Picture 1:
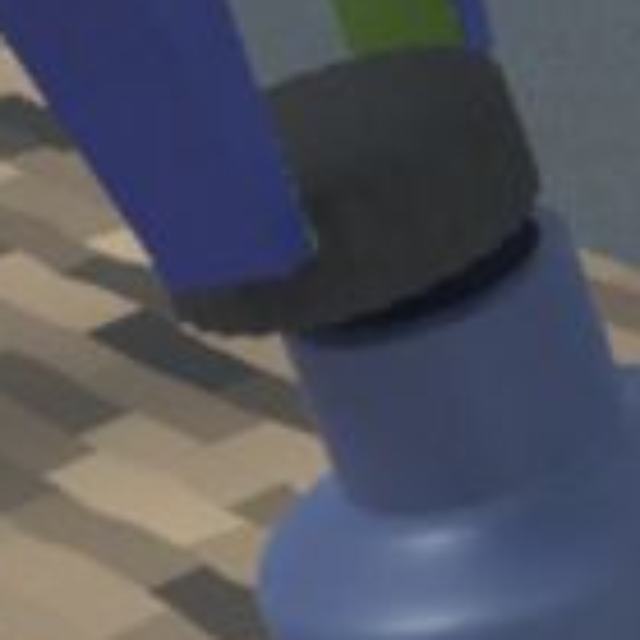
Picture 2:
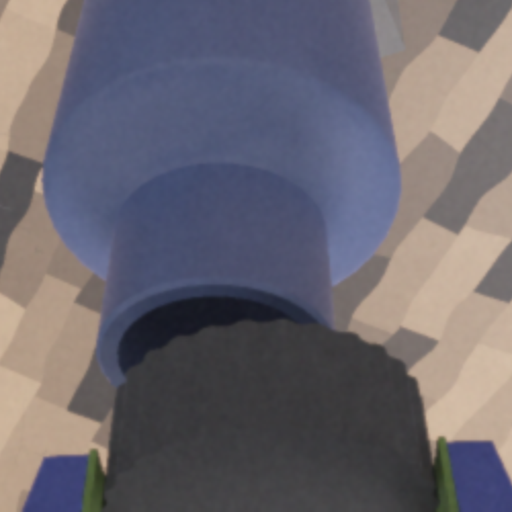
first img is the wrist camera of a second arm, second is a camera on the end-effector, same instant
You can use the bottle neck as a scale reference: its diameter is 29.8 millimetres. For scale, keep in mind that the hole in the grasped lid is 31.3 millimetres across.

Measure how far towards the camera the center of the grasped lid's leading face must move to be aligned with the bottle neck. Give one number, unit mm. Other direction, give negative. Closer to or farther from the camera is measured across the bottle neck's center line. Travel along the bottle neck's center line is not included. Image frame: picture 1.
-4.4
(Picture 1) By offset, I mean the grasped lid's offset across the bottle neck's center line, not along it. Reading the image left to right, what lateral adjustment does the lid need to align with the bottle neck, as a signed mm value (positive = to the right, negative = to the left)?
+4.7 mm
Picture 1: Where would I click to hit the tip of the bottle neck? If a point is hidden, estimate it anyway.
(421, 268)
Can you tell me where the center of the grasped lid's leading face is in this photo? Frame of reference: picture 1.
(359, 242)
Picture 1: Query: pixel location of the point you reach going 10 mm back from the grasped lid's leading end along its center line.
(322, 148)
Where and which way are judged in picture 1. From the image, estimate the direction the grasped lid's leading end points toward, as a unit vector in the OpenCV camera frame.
[0.27, 0.88, 0.40]
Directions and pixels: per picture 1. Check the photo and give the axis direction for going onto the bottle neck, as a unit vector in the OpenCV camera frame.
[0.25, 0.88, 0.40]
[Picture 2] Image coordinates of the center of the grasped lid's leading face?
(268, 413)
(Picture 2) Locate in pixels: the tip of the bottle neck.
(216, 359)
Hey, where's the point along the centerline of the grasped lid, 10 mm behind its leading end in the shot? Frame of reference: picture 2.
(270, 498)
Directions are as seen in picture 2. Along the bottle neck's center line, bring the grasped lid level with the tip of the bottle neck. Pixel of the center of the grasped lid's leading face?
(267, 365)
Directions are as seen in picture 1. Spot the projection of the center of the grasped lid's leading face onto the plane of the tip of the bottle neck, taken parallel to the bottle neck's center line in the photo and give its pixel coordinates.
(381, 300)
